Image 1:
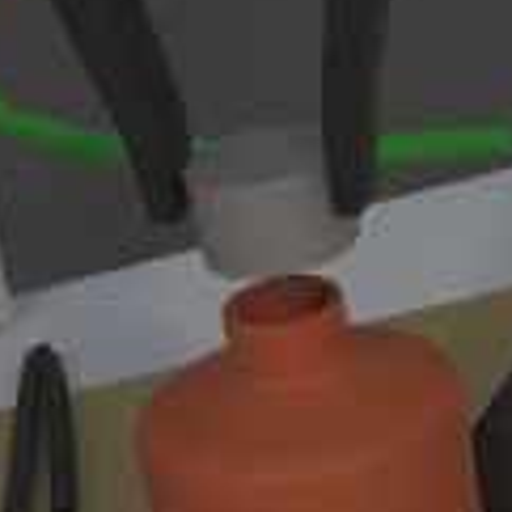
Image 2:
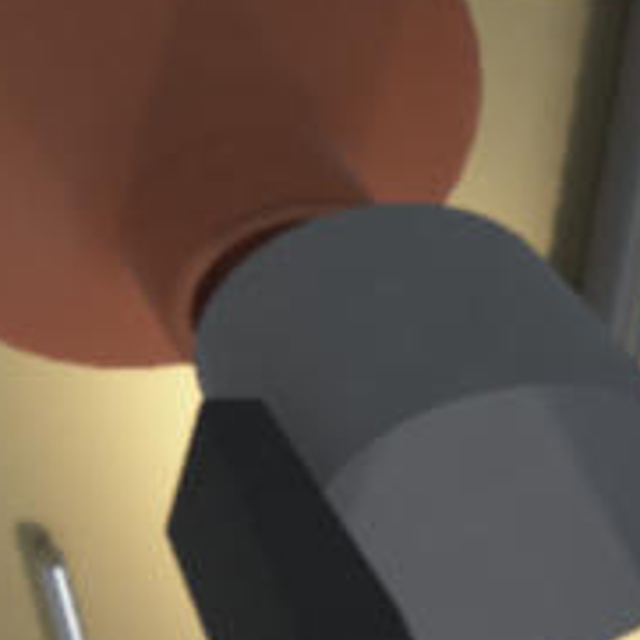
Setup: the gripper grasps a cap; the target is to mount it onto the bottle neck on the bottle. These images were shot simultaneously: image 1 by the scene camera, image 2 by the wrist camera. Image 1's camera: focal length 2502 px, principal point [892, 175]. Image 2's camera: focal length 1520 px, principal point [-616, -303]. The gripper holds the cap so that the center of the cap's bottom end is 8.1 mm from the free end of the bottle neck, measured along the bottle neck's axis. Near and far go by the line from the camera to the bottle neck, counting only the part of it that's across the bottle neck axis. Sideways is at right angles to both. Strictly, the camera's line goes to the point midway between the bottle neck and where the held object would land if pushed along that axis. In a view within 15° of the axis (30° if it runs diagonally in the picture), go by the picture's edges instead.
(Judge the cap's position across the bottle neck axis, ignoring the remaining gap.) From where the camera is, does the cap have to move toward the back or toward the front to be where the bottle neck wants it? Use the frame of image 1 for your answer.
front
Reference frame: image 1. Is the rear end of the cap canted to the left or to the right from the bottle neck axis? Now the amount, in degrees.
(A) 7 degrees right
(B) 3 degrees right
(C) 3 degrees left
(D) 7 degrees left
C
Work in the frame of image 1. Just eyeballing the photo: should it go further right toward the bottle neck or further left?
It should go further left.
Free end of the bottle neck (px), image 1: [282, 300]
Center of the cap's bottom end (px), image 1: [283, 246]
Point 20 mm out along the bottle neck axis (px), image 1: [262, 191]
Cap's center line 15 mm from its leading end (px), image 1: [264, 163]
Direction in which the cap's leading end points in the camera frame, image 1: [0.12, 0.91, 0.39]
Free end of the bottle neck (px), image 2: [292, 298]
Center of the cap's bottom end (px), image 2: [371, 338]
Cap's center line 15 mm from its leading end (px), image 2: [496, 514]
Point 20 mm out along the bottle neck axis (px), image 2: [455, 518]
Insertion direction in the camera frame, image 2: [0.00, -0.38, 0.92]
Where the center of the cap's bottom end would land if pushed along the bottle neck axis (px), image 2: [310, 259]
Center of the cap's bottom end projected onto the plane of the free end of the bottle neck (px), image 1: [291, 289]
